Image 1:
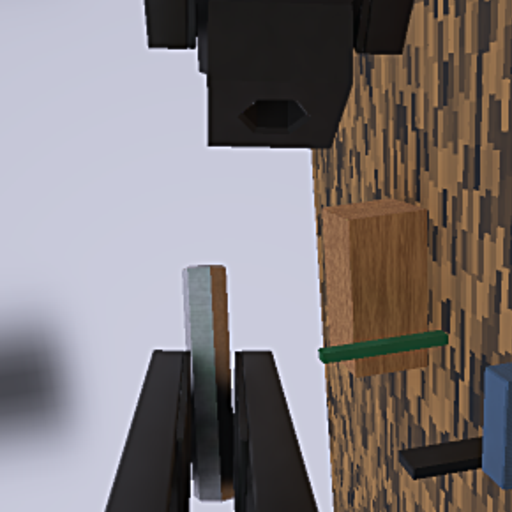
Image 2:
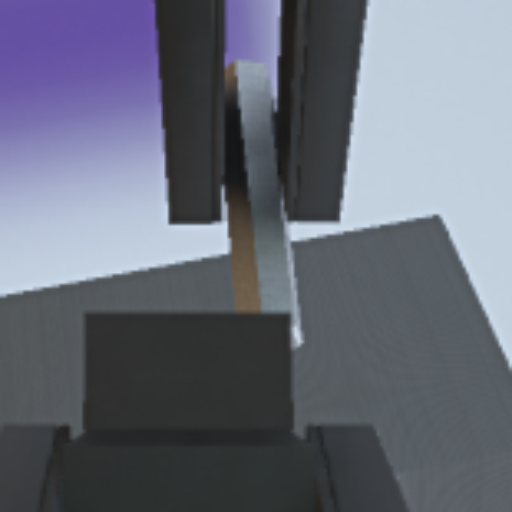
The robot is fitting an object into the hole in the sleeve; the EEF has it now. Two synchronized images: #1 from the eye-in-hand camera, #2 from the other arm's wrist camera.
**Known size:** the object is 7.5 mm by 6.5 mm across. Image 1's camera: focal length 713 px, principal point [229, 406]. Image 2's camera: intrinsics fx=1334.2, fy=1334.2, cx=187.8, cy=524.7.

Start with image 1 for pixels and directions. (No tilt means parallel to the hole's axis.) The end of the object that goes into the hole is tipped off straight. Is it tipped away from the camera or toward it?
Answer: toward

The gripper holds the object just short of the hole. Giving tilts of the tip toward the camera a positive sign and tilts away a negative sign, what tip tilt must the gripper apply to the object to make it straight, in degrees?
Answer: -13°

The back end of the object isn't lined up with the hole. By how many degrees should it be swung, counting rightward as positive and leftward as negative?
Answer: -3°

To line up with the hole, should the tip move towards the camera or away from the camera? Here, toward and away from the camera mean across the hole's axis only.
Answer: towards

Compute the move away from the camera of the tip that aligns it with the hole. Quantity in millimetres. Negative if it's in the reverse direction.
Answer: -27.6

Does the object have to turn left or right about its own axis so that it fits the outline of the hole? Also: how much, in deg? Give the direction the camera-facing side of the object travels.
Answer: 14 degrees right

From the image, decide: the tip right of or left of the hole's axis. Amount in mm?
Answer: 9.9 mm left

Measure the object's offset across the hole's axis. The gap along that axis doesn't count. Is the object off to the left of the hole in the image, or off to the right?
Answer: It's off to the left.

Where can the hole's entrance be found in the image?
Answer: [274, 117]

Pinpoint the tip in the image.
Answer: [203, 266]

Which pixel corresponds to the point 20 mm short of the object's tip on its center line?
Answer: [209, 388]

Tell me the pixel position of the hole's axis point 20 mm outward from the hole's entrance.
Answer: [273, 269]

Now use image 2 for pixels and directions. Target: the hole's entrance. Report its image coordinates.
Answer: [188, 345]

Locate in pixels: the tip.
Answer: [270, 343]

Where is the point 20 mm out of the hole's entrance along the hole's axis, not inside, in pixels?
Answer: [188, 139]

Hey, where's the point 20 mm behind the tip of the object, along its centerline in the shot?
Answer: [255, 199]

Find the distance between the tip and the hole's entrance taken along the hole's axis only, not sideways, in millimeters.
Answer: 10.6

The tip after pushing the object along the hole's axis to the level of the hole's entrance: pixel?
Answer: [272, 435]

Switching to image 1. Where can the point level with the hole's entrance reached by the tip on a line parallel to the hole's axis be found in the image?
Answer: [204, 204]

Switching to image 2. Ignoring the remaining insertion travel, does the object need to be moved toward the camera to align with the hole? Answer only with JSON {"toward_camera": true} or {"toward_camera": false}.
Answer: {"toward_camera": true}
